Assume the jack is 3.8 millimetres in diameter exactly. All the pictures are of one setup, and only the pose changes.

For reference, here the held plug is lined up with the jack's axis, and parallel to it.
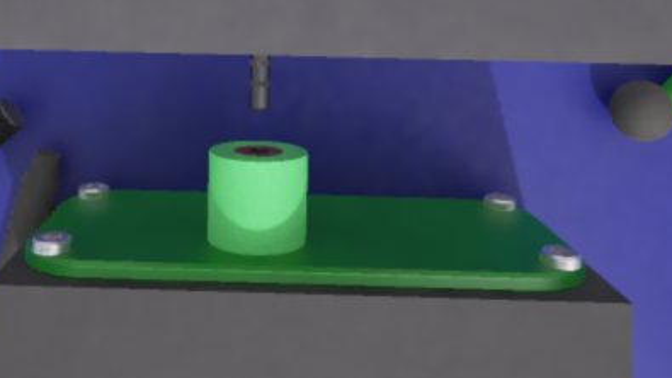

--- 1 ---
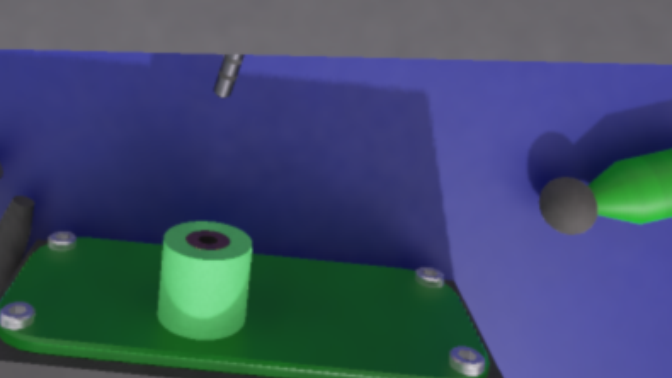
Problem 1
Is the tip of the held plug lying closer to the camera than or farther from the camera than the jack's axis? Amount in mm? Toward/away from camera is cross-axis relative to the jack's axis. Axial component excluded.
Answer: closer, 3 mm
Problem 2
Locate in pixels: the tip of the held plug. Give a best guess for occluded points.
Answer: (221, 93)

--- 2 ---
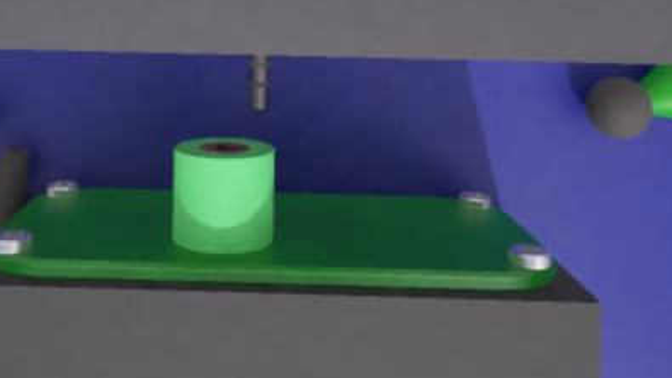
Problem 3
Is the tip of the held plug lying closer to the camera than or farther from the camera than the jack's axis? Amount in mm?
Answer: farther, 4 mm
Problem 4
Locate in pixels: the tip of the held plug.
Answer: (258, 109)

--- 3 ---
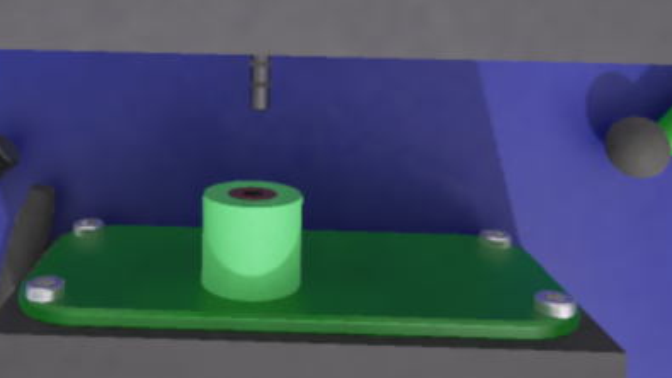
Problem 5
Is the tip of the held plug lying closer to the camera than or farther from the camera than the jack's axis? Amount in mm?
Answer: farther, 1 mm
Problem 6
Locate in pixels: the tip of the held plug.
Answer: (259, 109)
